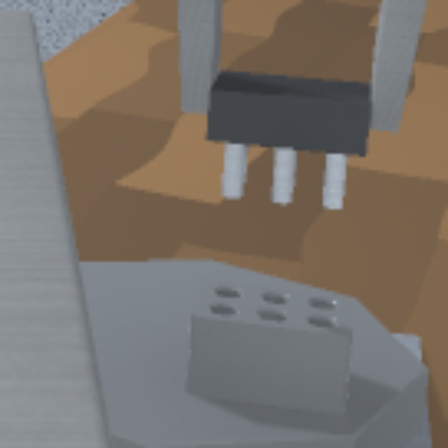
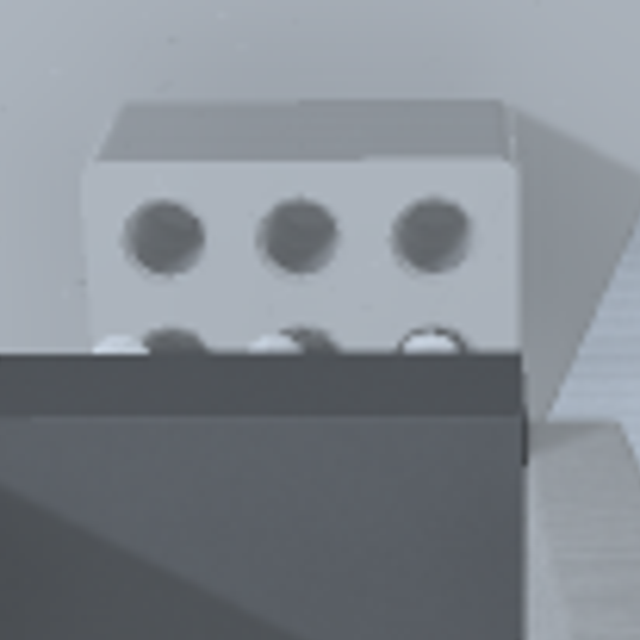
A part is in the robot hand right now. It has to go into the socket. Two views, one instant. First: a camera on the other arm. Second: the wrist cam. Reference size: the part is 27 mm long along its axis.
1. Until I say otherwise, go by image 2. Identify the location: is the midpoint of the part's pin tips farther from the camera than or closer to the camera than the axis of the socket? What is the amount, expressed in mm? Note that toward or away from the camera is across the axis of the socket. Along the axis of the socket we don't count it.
0 mm
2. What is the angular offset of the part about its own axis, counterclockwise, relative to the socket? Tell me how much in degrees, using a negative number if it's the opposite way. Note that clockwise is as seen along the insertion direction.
0.0
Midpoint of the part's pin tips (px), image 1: [282, 193]
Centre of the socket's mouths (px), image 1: [274, 306]
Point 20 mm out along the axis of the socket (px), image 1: [280, 230]
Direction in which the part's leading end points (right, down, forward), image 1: [-0.05, 0.98, 0.21]
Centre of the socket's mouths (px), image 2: [303, 305]
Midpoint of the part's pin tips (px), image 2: [278, 434]
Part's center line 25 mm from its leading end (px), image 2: [254, 575]
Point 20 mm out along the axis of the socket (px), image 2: [289, 386]
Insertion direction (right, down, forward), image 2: [0.01, -0.44, 0.90]
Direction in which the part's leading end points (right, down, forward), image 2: [0.01, -0.43, 0.90]
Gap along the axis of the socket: 30 mm
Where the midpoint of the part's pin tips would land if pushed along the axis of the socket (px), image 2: [299, 307]
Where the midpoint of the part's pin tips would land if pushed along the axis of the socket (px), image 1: [272, 306]
